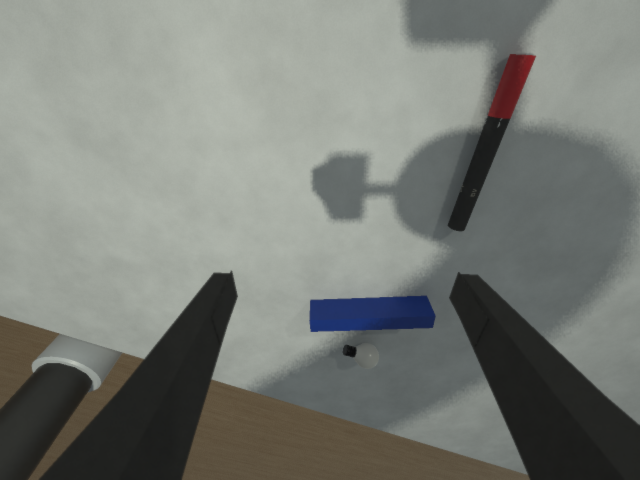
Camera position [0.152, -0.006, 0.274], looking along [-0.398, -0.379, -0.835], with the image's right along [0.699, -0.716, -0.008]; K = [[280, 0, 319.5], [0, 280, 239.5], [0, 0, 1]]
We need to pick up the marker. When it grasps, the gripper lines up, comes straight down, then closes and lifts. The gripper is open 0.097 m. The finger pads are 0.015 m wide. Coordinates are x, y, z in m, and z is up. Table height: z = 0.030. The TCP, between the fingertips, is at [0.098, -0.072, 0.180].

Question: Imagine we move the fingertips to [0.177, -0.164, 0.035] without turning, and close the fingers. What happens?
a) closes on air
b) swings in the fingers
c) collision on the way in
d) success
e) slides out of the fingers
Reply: d

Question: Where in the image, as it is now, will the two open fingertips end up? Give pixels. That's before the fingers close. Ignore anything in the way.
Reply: [415, 180] and [524, 180]
